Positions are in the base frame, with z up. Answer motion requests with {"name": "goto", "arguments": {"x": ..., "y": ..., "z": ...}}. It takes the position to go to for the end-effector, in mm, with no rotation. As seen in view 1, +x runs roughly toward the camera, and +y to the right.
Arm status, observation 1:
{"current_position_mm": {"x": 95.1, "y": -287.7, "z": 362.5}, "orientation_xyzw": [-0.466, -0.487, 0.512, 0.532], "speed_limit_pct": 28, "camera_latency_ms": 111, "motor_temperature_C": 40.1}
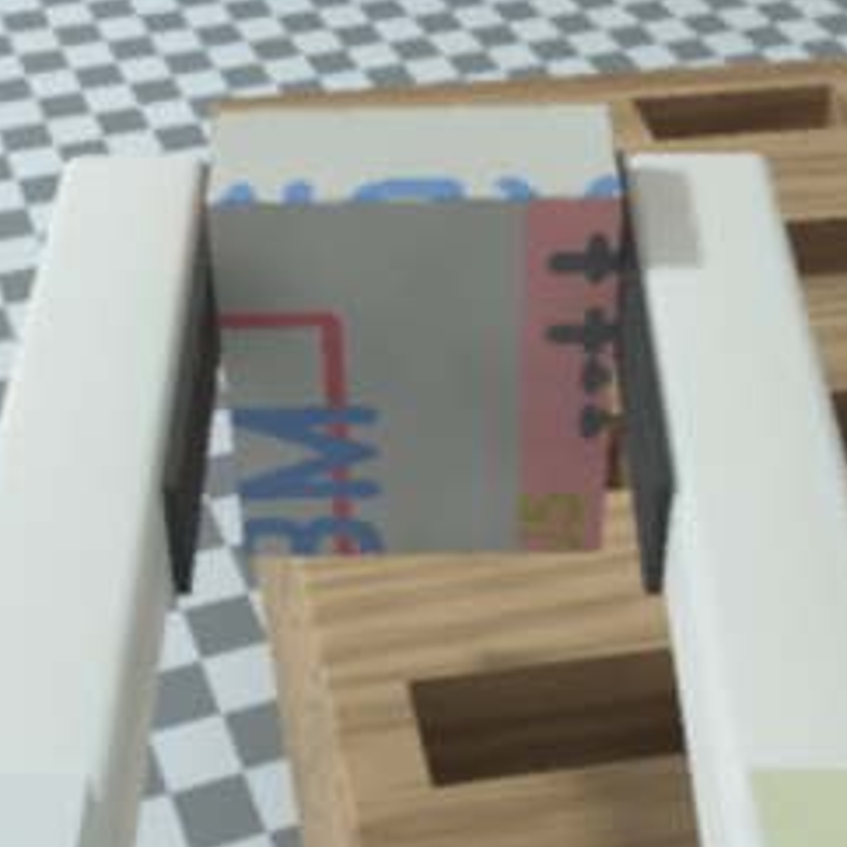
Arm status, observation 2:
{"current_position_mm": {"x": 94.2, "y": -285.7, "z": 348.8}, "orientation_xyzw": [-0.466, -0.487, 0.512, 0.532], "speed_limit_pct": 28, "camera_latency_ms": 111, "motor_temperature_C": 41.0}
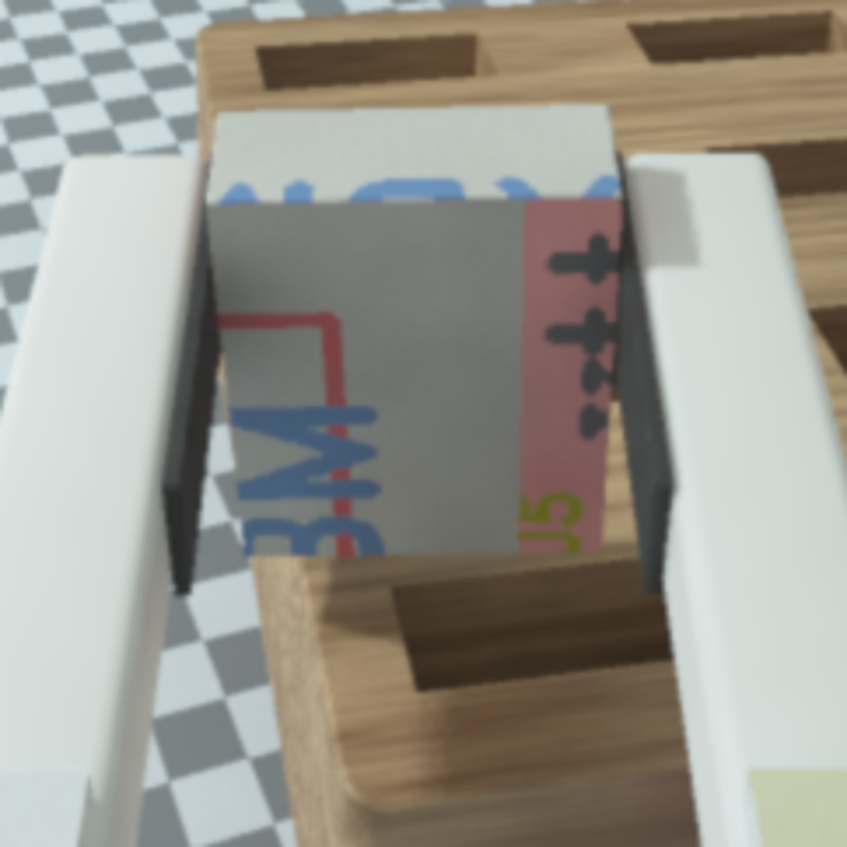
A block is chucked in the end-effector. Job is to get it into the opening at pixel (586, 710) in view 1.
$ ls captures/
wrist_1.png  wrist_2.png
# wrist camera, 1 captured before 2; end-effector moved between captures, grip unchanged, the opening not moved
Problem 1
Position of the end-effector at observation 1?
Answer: {"x": 95.1, "y": -287.7, "z": 362.5}

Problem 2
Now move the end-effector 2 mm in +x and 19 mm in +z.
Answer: {"name": "goto", "arguments": {"x": 96.2, "y": -285.7, "z": 367.8}}
